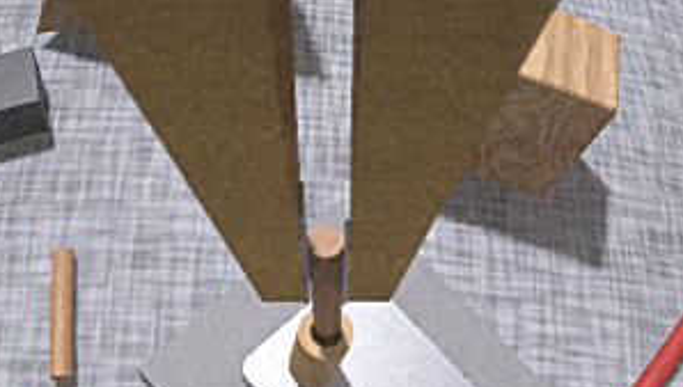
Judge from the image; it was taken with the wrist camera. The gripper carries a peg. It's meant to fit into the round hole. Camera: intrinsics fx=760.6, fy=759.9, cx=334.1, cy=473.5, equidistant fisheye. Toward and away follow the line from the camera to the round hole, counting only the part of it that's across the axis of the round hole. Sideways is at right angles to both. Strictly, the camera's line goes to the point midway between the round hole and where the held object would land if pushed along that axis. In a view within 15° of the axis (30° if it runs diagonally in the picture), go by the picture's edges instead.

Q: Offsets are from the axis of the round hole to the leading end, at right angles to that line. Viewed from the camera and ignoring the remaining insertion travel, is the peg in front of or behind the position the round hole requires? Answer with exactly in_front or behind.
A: behind

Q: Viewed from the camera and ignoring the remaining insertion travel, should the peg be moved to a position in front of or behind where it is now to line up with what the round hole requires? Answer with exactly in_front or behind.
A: in_front

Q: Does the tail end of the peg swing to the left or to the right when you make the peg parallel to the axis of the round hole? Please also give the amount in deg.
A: 9° right

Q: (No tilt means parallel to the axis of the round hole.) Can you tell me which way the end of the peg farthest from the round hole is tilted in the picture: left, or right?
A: Left

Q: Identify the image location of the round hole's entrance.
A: (326, 332)

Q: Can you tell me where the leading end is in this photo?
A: (327, 321)

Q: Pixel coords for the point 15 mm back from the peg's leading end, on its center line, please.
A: (326, 284)

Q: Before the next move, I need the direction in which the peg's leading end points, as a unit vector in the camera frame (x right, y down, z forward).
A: [0.00, 0.20, 0.98]

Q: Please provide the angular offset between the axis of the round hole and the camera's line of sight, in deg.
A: 20

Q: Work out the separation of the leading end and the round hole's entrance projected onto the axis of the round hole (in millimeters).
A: 1.8

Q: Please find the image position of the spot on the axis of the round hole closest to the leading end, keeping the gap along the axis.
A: (327, 328)
